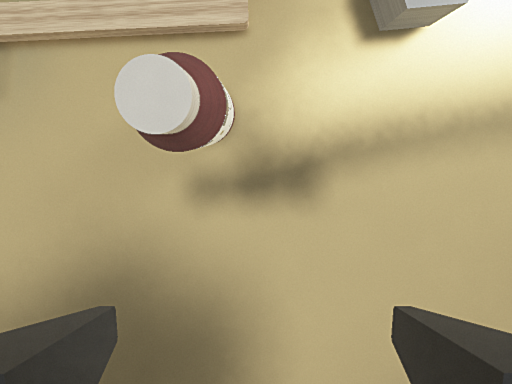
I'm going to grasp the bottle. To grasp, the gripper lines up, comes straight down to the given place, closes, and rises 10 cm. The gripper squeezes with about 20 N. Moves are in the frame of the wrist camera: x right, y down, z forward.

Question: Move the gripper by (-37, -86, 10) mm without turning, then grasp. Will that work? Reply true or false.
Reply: true

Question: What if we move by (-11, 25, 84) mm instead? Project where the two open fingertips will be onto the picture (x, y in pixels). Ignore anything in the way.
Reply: (154, 311) and (320, 311)

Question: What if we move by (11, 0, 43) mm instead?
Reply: (173, 289) and (379, 289)

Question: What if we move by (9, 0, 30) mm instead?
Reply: (163, 298) and (386, 298)

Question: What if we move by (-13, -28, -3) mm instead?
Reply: (76, 249) and (358, 249)

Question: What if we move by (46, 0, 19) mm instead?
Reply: (243, 305) and (481, 305)

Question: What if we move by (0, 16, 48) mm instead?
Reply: (154, 318) and (354, 318)

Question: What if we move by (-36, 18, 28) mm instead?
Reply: (61, 338) and (287, 338)
